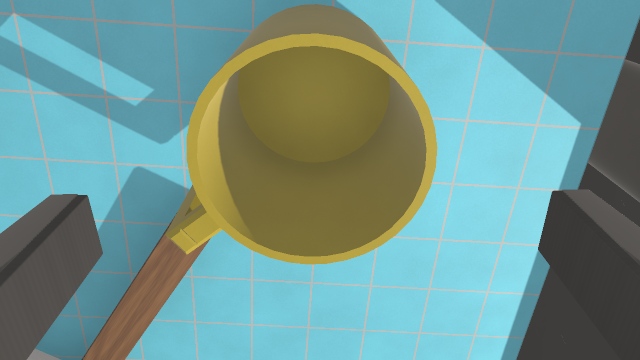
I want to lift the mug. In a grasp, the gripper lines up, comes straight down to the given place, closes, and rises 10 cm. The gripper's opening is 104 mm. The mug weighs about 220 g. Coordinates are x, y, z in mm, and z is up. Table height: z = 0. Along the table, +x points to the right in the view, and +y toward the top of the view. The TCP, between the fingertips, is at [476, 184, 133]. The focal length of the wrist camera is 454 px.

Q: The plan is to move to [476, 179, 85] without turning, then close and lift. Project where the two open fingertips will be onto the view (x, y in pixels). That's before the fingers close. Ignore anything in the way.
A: [160, 159] and [473, 156]

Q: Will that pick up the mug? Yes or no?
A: Yes
